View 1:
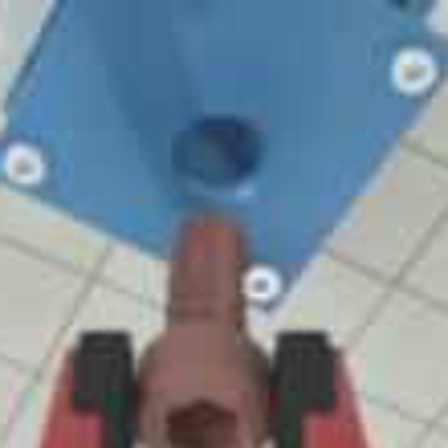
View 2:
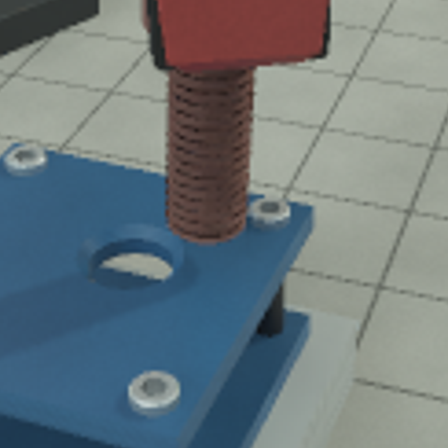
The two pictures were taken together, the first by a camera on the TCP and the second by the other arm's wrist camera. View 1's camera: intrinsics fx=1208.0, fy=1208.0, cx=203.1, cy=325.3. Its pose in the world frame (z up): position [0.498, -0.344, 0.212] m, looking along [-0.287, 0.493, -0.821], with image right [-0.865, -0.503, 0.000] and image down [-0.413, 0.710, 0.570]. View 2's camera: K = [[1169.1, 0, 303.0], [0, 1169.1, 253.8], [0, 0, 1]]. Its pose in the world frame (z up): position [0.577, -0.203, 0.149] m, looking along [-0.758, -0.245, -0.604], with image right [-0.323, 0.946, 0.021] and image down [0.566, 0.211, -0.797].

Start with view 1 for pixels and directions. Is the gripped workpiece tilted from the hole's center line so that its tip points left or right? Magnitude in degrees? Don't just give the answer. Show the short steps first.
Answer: Tip at [208, 241]
30 mm back along its center line: [204, 364]
If it were straight, that would be at [209, 354]
The difference has a component of 4.9 px left
At about 7.31 px/mm, that's 4.9 / 7.31 = 0.7 mm
Its back end leans asin(0.7 / 30) = 1° that way, so its tip points right
So: right, 1 degree

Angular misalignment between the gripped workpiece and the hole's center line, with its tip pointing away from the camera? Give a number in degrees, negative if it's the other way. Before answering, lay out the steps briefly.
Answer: If it were straight, the gripped workpiece would be seen about 31° from end-on
It's seen about 34° from end-on
Its back end leans 34 - 31 = 3° away from the camera, so its tip points towards the camera
So: -3

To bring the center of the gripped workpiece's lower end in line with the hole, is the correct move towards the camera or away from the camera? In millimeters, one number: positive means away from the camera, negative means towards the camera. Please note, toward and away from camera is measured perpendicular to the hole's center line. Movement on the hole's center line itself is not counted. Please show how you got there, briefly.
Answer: View 1: tip at [208, 241], hole at [224, 157]
View 2: tip at [206, 221], hole at [130, 255]
Let g be the gap along the axis, d the offset away from view 1's camera, and s the offset to the right in view 1
s ≈ -2.8 mm
In view 1 it looks 13.0 mm out along the axis: 0.45 g + 0.89 d + 0.01 s = 13.0
In view 2 it looks 4.0 mm out along the axis: 0.8 g + 0.03 d + 0.6 s = 4.0
Solving: g = 6.7 mm, d = 11.3 mm
So: -11.3
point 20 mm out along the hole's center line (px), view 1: [226, 221]
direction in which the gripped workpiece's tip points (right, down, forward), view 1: [0.02, -0.62, 0.79]
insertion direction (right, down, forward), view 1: [0.00, -0.57, 0.82]
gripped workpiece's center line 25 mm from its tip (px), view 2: [211, 70]
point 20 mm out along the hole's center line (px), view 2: [120, 141]
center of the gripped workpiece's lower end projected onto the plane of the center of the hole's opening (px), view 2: [207, 257]
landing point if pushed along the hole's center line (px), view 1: [208, 220]
